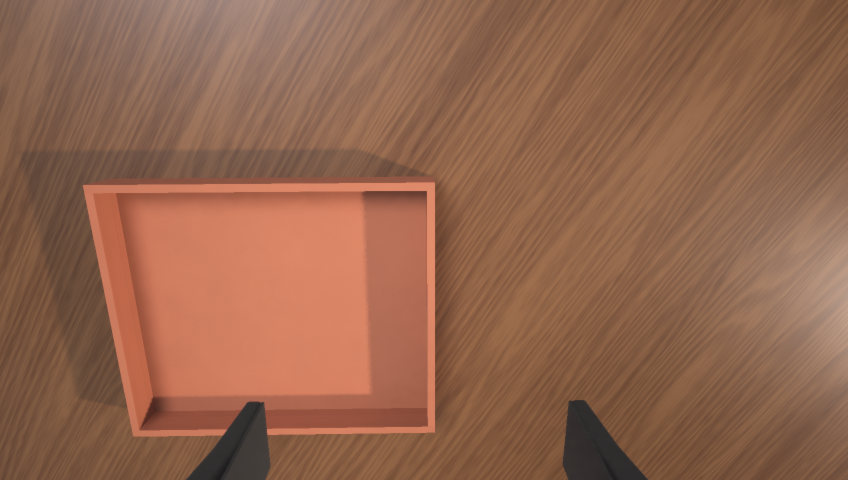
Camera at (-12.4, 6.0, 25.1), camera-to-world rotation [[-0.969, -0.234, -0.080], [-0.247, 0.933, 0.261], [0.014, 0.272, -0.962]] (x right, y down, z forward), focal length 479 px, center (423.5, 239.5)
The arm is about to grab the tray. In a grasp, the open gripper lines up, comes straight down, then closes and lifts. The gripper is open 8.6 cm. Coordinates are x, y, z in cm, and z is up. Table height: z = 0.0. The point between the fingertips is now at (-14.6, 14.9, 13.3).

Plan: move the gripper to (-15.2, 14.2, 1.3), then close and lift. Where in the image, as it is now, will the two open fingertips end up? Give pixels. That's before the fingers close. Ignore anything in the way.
(350, 274) and (512, 274)

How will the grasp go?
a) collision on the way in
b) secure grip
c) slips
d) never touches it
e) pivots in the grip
b

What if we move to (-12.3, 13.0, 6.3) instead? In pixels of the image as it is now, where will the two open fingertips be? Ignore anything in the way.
(270, 273) and (477, 273)

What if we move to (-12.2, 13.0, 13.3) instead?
(191, 361) and (505, 360)

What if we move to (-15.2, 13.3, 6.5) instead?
(337, 299) and (543, 298)

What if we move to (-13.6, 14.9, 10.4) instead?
(265, 372) and (513, 371)

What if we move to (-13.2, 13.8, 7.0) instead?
(284, 303) and (495, 303)

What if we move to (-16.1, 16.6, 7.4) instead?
(340, 382) and (545, 381)
